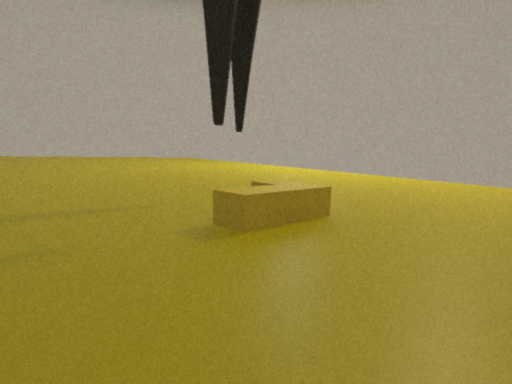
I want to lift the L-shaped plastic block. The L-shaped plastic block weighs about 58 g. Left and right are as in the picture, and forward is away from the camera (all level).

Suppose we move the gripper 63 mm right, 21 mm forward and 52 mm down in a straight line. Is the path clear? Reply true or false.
false
